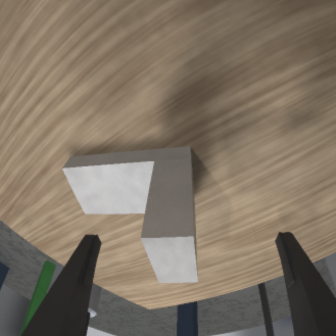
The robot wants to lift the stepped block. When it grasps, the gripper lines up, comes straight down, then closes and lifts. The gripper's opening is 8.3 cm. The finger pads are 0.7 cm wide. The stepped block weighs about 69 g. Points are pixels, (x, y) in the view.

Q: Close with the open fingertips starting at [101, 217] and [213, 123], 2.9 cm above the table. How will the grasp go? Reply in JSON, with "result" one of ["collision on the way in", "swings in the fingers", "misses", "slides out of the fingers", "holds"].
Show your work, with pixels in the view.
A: Way in: clear.
The fingers overlap it by 3.3 cm from their tips.
They meet a corner or a slope.
That's too steep for friction to hold.
Answer: {"result": "slides out of the fingers"}
